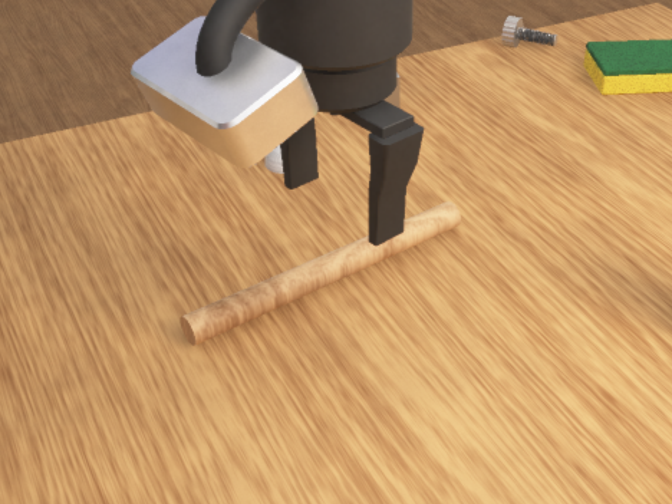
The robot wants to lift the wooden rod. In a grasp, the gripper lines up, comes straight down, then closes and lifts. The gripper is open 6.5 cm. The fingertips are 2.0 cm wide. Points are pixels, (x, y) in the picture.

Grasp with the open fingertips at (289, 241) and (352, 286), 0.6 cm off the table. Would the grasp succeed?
Yes
